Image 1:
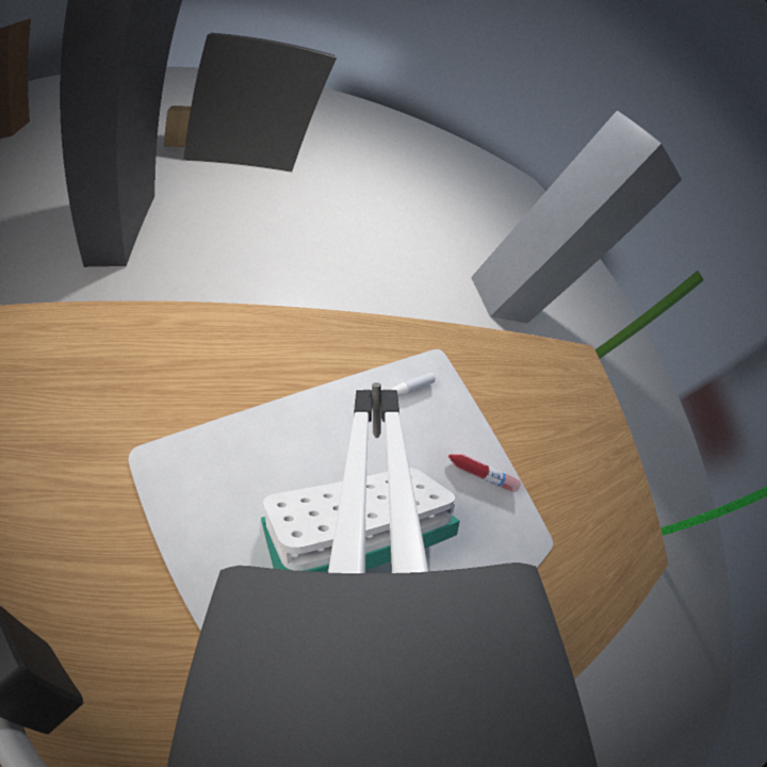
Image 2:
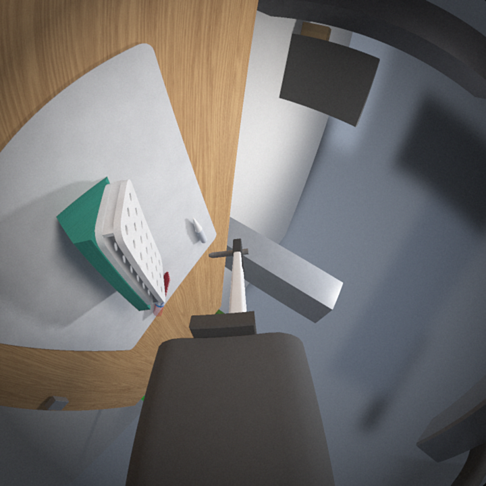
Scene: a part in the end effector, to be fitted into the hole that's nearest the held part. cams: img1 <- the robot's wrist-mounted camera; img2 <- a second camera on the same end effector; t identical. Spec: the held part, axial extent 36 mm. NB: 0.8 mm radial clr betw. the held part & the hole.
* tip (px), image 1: (376, 437)
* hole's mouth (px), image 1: (372, 515)
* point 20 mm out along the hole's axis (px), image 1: (373, 490)
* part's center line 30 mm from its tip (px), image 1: (376, 394)
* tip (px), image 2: (208, 255)
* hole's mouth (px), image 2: (147, 266)
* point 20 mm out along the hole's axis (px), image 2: (168, 262)
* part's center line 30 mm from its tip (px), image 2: (241, 252)
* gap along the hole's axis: 57.6 mm
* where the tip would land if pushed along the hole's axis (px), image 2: (147, 266)
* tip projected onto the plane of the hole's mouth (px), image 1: (372, 514)
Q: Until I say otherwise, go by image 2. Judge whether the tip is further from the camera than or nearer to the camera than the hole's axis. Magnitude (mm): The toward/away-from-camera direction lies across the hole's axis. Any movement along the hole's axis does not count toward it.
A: further, 0.8 mm
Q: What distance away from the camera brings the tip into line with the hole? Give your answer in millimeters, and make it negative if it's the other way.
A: -0.8
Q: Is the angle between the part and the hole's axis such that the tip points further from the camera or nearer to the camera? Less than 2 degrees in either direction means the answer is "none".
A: further
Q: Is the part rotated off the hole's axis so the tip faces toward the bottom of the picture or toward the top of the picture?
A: up
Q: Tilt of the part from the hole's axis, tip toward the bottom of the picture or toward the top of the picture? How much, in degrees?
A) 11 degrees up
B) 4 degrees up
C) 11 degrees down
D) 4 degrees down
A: B
